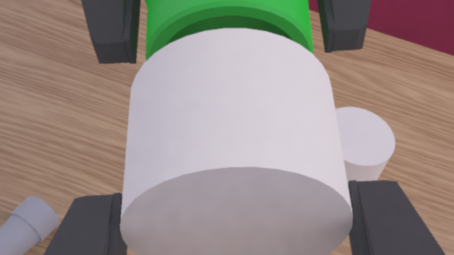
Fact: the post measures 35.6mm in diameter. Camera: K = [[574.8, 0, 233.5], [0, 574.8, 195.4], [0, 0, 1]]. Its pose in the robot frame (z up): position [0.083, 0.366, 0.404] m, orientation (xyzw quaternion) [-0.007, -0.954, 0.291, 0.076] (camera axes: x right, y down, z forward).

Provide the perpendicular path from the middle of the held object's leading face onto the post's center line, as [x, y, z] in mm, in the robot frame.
[0.0, 0.0, 0.0]

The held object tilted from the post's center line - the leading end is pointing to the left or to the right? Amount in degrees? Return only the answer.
0 degrees

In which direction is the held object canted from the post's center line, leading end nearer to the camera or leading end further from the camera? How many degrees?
7 degrees further

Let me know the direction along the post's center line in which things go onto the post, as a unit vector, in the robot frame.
[0.00, -0.99, 0.15]

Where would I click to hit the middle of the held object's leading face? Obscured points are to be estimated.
(231,104)

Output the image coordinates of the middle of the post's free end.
(229,64)

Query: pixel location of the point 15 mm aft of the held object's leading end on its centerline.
(233,164)

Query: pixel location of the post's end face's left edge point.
(149,67)

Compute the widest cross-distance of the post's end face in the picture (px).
161

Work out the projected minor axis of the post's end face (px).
102

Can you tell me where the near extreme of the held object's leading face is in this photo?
(228,27)

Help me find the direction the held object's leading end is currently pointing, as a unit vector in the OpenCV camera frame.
[-0.04, -0.85, 0.53]

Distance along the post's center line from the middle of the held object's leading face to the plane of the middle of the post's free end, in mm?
10 mm

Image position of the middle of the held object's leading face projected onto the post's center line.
(231,104)

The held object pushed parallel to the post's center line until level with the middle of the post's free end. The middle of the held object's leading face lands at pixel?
(229,64)

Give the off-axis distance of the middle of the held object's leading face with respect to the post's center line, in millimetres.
0
